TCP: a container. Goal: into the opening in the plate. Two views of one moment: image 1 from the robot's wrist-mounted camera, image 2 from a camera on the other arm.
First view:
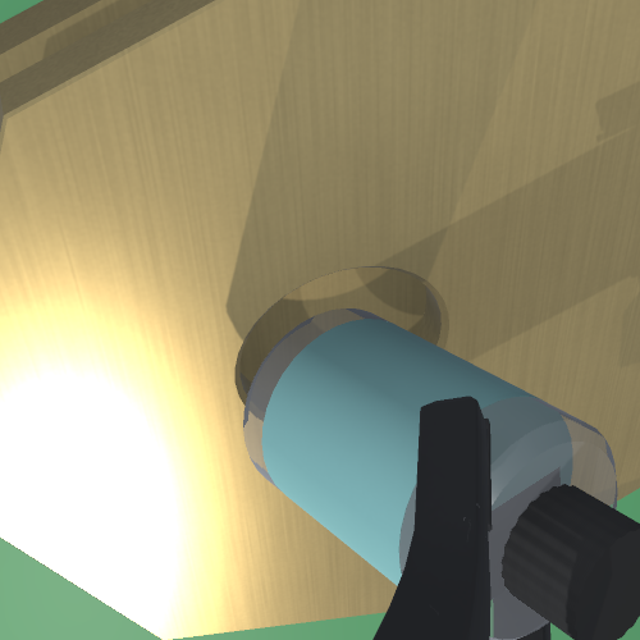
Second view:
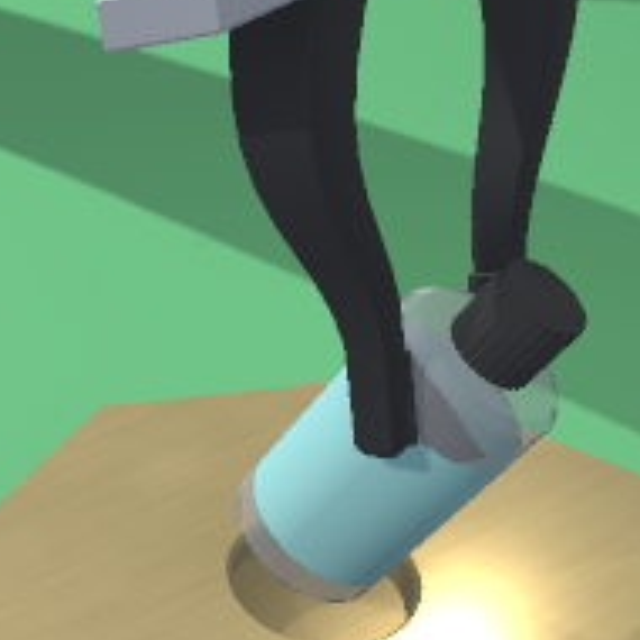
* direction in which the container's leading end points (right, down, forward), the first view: [-0.66, -0.29, 0.69]
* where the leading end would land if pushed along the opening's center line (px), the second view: [295, 561]
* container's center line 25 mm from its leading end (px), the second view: [387, 454]
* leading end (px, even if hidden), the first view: [323, 396]
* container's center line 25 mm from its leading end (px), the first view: [421, 460]
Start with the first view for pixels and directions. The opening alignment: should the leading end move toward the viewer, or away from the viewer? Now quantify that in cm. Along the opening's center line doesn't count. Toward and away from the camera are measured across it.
0.1 cm toward
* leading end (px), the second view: [300, 539]
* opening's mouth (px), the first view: [346, 354]
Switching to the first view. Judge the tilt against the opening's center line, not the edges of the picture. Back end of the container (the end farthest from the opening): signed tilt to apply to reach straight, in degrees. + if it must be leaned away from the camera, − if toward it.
13°
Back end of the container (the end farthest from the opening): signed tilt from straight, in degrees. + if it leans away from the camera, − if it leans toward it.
-13°
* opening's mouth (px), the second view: [323, 576]
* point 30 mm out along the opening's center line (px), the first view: [412, 494]
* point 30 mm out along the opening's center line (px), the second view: [359, 450]
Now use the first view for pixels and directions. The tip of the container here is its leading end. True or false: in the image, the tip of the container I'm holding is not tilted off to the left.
False
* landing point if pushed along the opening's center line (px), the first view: [312, 371]
